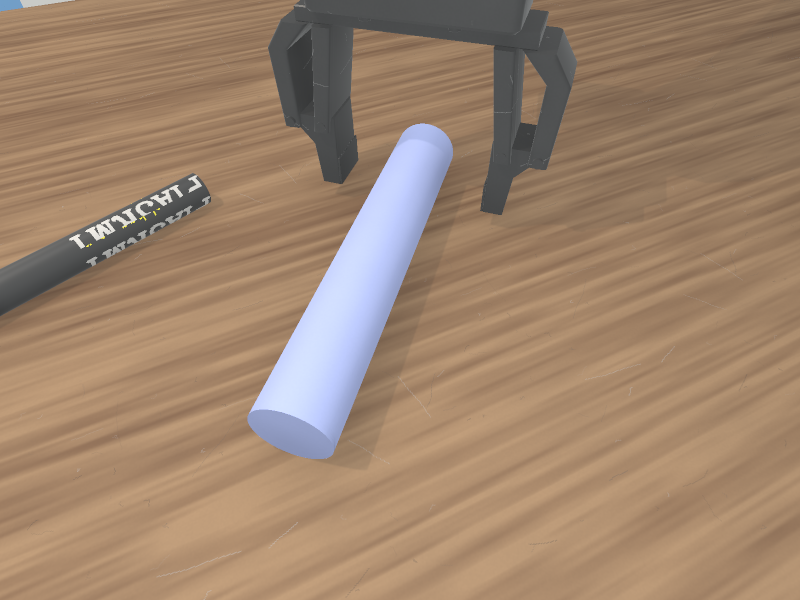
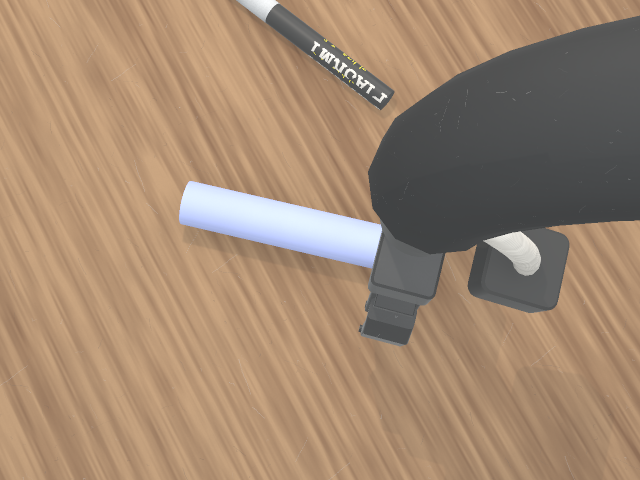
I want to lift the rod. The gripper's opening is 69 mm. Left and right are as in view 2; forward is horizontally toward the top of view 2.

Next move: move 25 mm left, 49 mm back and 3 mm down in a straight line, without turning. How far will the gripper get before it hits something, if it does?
About 19 mm
